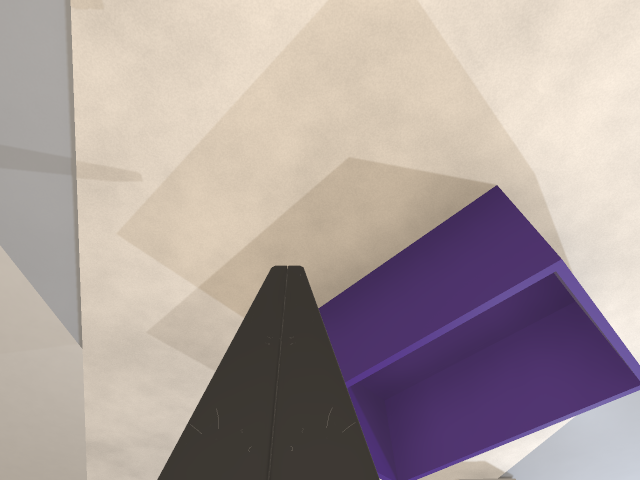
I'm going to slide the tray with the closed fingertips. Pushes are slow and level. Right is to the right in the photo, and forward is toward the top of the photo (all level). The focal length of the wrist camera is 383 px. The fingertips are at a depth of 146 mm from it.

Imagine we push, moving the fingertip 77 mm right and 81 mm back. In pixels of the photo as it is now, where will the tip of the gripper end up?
(448, 392)

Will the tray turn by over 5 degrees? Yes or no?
No

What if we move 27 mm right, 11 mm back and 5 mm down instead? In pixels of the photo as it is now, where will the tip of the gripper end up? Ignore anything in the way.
(354, 281)

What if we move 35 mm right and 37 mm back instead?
(372, 334)

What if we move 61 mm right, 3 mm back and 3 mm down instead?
(442, 267)

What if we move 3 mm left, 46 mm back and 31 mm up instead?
(280, 413)
